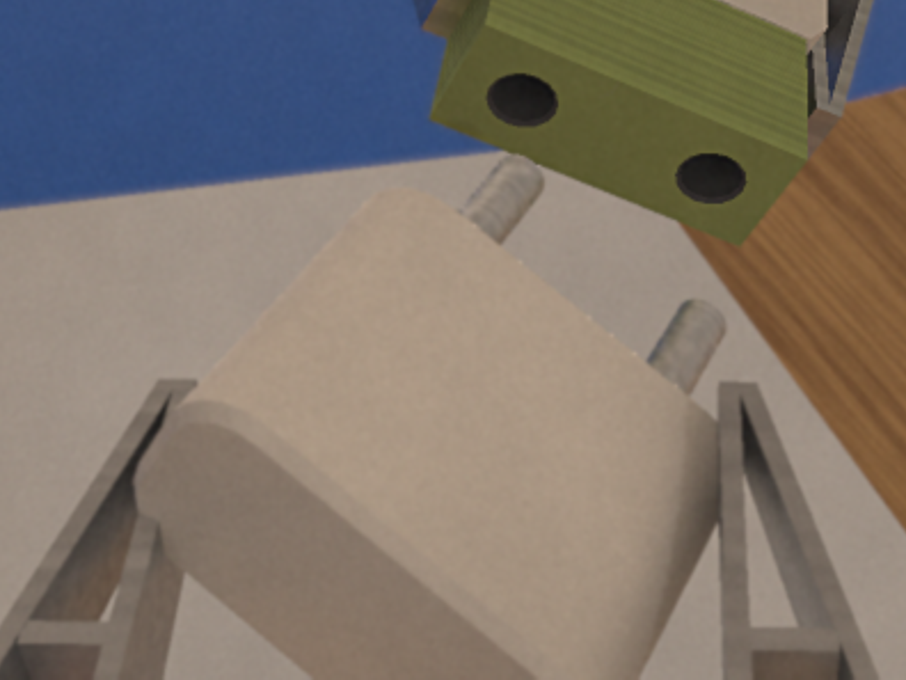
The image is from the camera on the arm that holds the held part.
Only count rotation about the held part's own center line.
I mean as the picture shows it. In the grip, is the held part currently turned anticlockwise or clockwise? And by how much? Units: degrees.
31° clockwise
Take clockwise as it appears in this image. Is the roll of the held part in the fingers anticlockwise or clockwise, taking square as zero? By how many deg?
31° clockwise
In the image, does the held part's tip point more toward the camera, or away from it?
Away
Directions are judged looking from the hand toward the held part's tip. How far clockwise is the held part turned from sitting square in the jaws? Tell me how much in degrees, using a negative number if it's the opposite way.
31
